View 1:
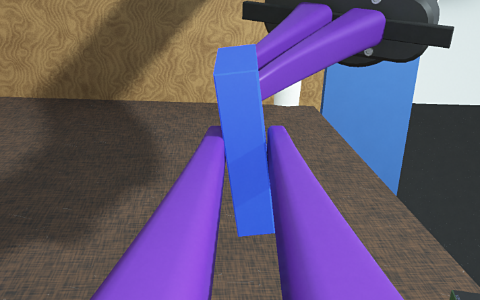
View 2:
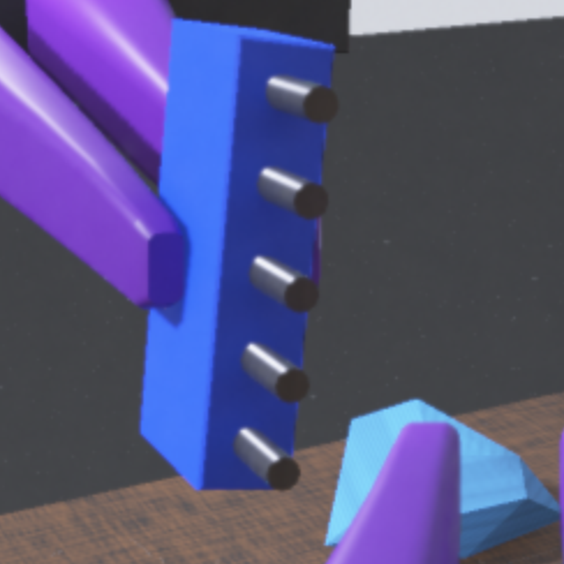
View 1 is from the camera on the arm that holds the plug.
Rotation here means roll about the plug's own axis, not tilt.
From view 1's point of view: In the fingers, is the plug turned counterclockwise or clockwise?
Counterclockwise
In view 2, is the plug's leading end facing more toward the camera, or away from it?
Toward
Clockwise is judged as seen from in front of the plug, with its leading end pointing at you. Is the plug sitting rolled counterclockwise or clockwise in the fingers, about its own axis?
Clockwise
